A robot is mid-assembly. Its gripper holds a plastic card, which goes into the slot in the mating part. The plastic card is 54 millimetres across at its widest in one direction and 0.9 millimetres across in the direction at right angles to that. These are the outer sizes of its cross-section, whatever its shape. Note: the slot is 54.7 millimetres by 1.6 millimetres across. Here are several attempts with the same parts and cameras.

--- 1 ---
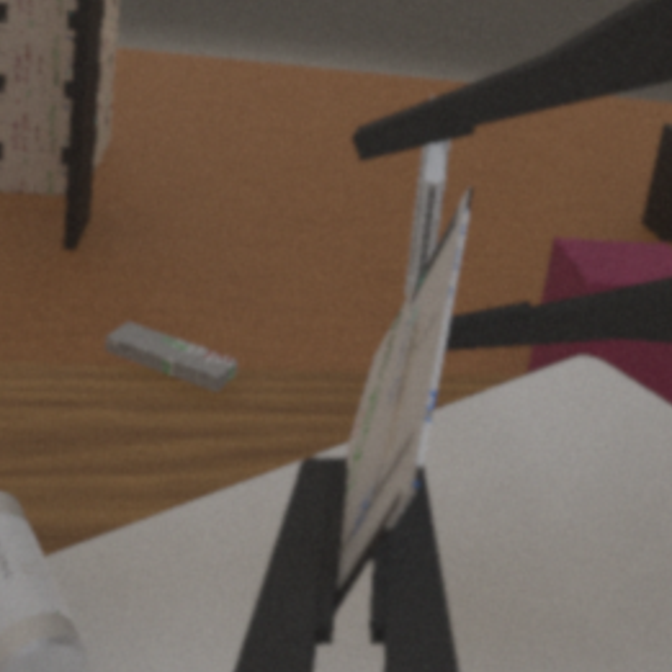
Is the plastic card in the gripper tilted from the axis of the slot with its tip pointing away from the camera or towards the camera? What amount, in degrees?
Away, 1°

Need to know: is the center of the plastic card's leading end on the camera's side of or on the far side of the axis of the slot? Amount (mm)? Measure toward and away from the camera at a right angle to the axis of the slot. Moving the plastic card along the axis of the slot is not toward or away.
Camera's side, 4 mm

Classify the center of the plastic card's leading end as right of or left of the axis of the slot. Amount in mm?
0 mm

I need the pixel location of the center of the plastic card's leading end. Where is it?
(421, 276)

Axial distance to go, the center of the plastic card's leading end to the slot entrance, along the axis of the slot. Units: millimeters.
2 mm

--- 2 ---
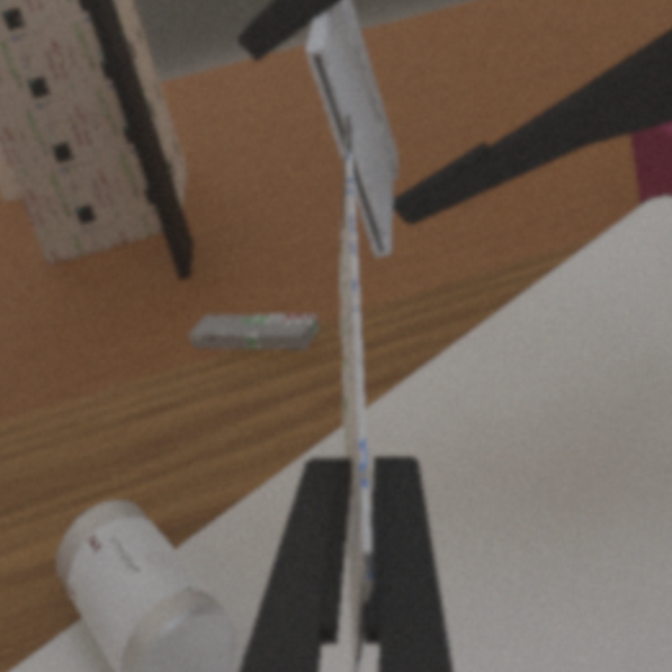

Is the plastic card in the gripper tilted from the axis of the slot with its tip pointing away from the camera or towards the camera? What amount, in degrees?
Towards, 15°

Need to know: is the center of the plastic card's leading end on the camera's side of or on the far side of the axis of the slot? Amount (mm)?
Far side, 6 mm

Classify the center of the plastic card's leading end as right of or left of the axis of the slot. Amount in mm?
Left, 1 mm

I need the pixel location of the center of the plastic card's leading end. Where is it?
(344, 200)

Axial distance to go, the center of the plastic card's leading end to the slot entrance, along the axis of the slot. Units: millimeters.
8 mm

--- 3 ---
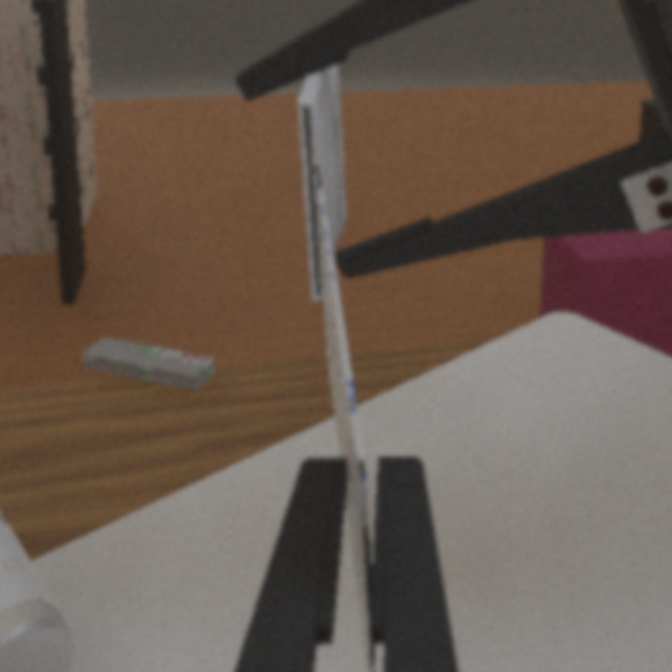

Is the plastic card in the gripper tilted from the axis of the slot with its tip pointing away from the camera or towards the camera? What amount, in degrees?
Towards, 1°

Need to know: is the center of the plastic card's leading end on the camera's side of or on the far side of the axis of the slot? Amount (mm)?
Far side, 4 mm

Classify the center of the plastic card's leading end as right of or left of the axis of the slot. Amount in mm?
Right, 5 mm

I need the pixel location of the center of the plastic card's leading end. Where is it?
(323, 264)

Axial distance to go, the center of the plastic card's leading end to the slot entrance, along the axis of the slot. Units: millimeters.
19 mm

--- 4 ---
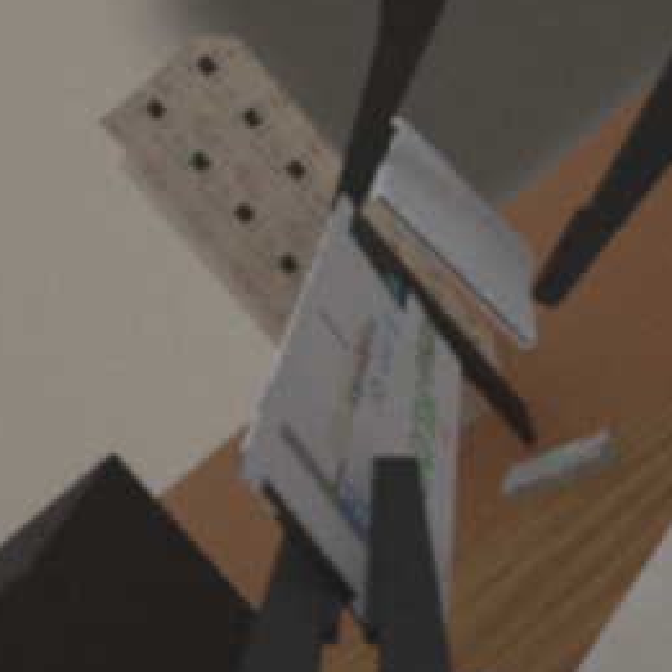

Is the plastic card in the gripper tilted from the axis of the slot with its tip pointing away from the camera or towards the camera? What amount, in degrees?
Towards, 1°

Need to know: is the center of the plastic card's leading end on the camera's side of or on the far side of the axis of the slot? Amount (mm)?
Camera's side, 2 mm

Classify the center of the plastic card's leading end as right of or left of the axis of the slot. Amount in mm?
Left, 12 mm

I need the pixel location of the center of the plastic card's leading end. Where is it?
(402, 282)

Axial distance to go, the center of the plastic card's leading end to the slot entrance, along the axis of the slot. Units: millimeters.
10 mm

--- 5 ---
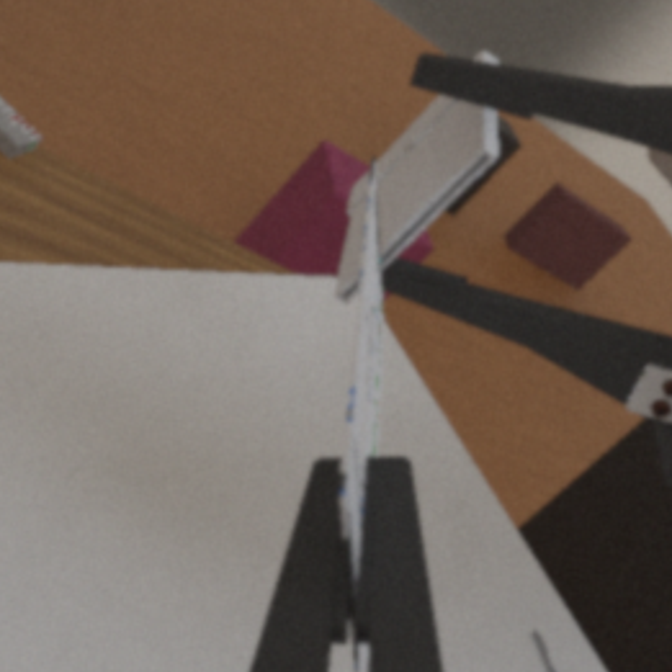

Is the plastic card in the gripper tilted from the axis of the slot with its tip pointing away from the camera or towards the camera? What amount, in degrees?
Away, 1°

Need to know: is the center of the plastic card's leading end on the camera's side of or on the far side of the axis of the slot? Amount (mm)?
Far side, 7 mm

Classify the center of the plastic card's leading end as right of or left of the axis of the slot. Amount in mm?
Left, 7 mm

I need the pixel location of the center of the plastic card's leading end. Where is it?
(378, 253)

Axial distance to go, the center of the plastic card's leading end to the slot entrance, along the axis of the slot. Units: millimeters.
1 mm

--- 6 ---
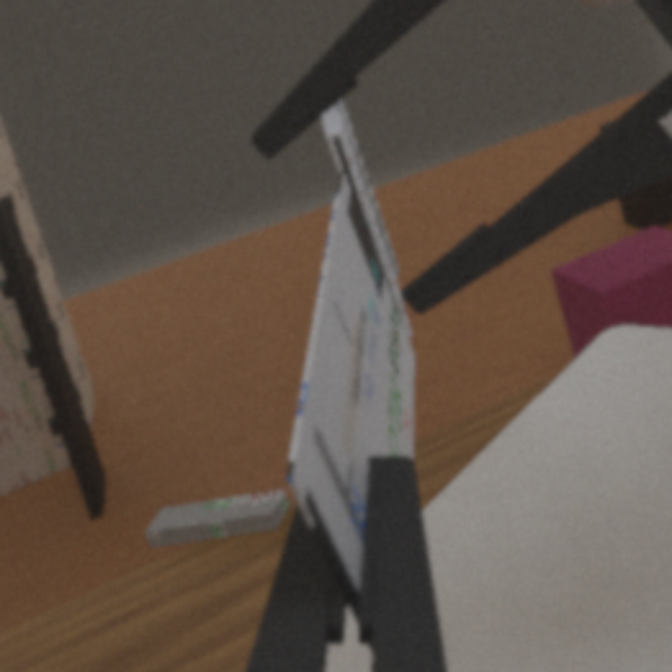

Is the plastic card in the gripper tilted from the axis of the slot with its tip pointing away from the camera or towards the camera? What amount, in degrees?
Towards, 7°

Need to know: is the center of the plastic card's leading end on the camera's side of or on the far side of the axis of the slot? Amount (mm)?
Far side, 5 mm

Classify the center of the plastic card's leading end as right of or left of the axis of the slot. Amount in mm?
0 mm

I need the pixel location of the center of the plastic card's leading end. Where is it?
(378, 266)

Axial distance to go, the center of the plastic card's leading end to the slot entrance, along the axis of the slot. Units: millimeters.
5 mm

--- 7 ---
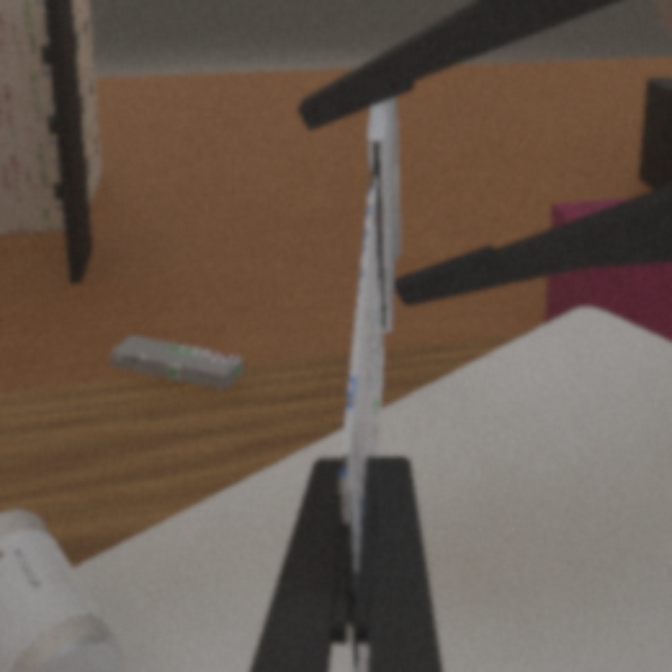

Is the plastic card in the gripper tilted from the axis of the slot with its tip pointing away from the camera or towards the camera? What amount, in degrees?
0°

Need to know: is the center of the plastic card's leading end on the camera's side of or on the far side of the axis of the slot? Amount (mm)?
0 mm

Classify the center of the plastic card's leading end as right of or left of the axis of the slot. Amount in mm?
0 mm

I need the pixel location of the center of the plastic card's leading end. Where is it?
(378, 266)

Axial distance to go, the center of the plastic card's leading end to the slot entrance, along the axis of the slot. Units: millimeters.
12 mm
